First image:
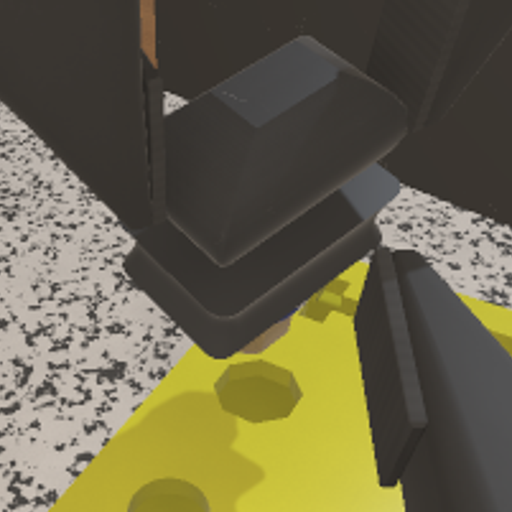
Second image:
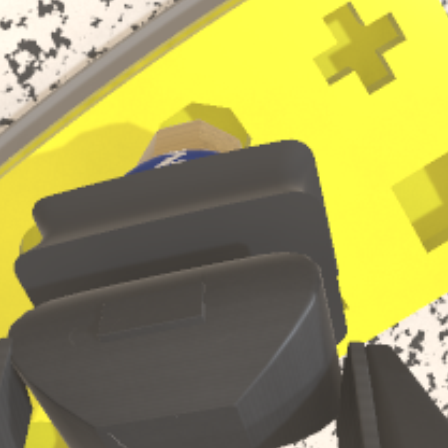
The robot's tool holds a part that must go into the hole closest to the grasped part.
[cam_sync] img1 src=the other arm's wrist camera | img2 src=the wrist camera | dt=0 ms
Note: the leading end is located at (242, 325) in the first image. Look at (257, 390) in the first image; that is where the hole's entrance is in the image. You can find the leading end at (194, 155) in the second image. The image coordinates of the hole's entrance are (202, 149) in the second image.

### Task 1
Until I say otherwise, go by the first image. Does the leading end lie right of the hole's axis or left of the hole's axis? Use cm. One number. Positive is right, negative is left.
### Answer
-0.5
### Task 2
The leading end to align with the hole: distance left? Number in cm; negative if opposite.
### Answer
-0.5
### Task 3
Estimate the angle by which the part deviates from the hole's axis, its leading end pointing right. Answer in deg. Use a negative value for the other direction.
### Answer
-2.5
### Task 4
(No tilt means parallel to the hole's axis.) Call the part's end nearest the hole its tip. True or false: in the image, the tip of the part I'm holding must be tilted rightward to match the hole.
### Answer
True
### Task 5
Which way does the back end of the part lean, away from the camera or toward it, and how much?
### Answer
Toward the camera, 16.2 degrees.
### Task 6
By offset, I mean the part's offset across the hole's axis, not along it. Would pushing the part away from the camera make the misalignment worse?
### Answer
Yes
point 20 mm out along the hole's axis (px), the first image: (263, 332)
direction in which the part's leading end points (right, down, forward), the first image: [0.01, 0.51, 0.86]
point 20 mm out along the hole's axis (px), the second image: (210, 174)
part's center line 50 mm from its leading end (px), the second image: (183, 326)
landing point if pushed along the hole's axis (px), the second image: (188, 132)
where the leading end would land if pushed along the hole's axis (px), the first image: (239, 383)
